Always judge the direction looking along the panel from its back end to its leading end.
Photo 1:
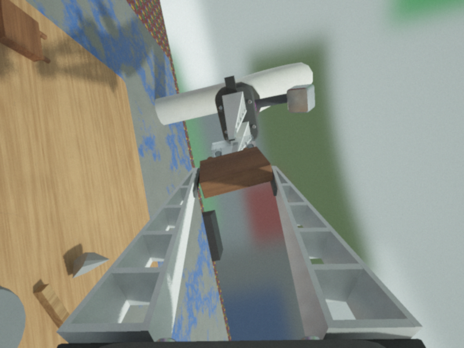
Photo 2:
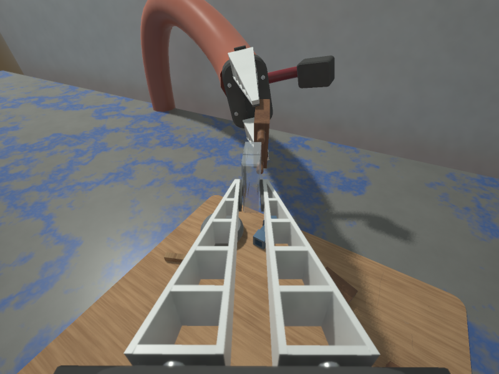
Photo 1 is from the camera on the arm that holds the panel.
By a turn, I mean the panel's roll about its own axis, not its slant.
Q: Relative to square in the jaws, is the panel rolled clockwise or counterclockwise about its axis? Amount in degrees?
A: Counterclockwise, 11.4°
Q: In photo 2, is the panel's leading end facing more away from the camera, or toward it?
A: Toward
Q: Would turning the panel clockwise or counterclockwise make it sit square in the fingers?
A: Clockwise
